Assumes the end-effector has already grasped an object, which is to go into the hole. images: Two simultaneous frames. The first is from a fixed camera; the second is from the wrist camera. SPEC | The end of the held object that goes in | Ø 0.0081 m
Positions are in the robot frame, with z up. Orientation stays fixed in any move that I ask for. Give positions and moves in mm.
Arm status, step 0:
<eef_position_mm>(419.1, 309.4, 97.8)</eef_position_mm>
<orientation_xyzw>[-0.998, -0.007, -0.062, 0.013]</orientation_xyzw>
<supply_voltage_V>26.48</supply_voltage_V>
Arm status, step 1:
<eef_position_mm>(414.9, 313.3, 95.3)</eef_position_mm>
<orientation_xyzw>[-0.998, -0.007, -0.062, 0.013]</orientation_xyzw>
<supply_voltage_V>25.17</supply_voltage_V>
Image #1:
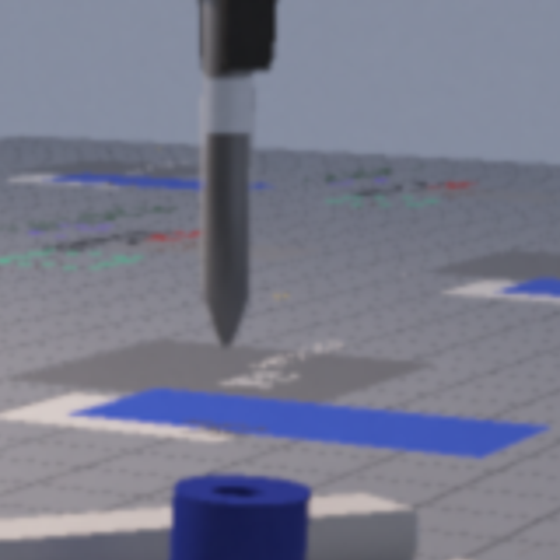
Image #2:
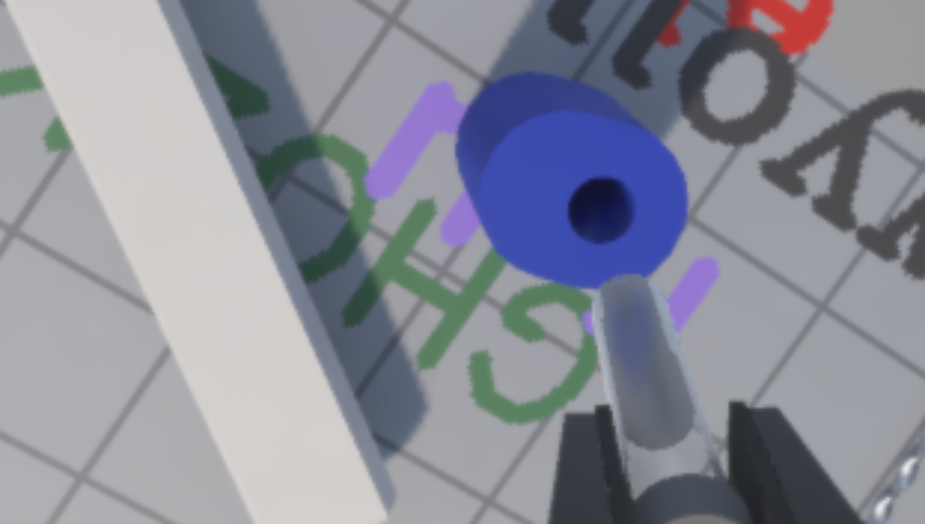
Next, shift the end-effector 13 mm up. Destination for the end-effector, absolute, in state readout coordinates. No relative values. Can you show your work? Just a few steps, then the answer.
Now at (414.9, 313.3, 95.3)
Move by (0.0, 0.0, 13.0)
x: 414.9 + 0.0 = 414.9
y: 313.3 + 0.0 = 313.3
z: 95.3 + 13.0 = 108.3
Final answer: (414.9, 313.3, 108.3)
